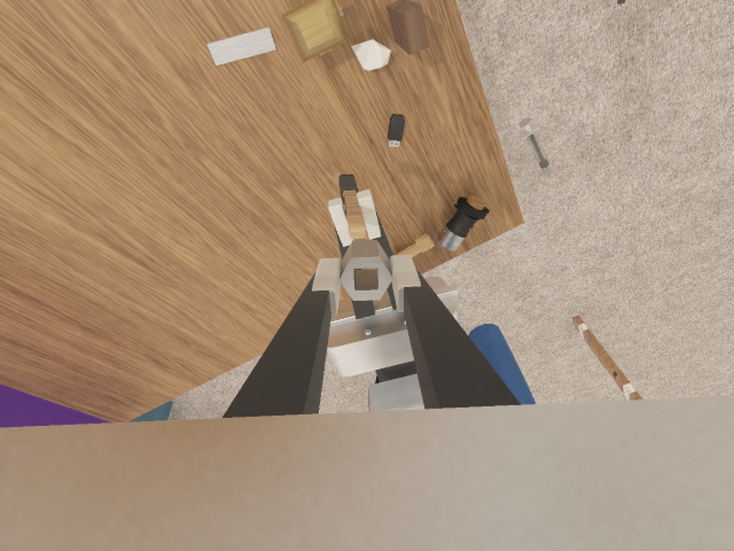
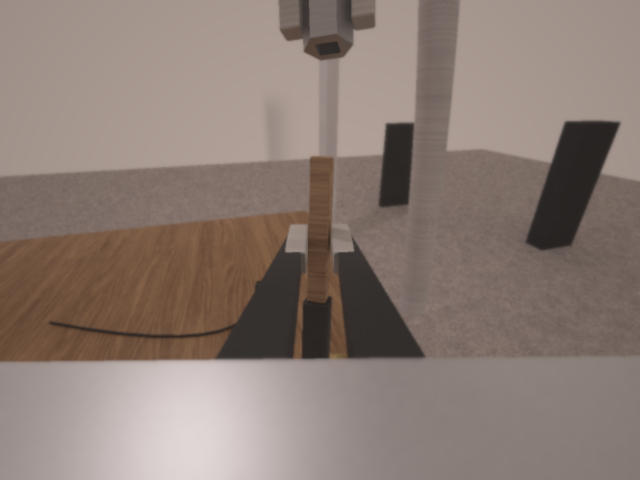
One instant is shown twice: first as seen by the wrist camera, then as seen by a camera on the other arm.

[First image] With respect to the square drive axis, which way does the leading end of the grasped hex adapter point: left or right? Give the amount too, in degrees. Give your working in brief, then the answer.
Leading end at [365, 259]
20 mm back along its center line: [366, 276]
If it were straight, that would be at [370, 281]
The difference has a component of 3.1 px left
At about 2.39 px/mm, that's 3.1 / 2.39 = 1.3 mm
Its back end leans asin(1.3 / 20) = 4° that way, so its leading end points right
Answer: right, 4 deg
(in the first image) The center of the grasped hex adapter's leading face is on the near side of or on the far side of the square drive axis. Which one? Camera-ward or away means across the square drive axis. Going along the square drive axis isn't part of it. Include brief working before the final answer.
The first image: leading end at [365, 259], square drive at [357, 231]
The second image: leading end at [328, 48], square drive at [322, 156]
Let g be the gap along the axis, d the offset away from the first image's camera, and s the offset to the right in the first image
s ≈ 0.6 mm
In the first image it looks 13.5 mm out along the axis: 0.39 g + 0.92 d = 13.5
In the second image it looks 45.5 mm out along the axis: 1.0 g + 0.04 d = 45.5
Solving: g = 45.7 mm, d = -4.7 mm
Answer: near side
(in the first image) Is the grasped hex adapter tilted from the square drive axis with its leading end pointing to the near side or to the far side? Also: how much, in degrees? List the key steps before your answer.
If it were straight, the grasped hex adapter would be seen about 28° from end-on
It's seen about 21° from end-on
Its back end leans 28 - 21 = 7° to the near side, so its leading end points to the far side
Answer: far side, 7 deg
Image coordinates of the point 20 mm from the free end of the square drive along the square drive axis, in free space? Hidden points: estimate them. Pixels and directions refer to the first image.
[360, 245]
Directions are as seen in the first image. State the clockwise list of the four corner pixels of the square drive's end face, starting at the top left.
[350, 225], [364, 224], [364, 237], [351, 238]
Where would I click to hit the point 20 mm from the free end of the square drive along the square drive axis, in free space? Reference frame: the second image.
[324, 109]
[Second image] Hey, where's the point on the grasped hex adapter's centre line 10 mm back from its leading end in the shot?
[327, 24]
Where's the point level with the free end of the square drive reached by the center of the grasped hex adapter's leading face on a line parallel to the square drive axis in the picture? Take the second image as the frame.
[324, 156]
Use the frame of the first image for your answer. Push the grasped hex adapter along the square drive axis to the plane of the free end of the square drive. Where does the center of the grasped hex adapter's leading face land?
[357, 224]
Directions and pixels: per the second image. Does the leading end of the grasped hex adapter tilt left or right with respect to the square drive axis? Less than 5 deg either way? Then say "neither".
neither
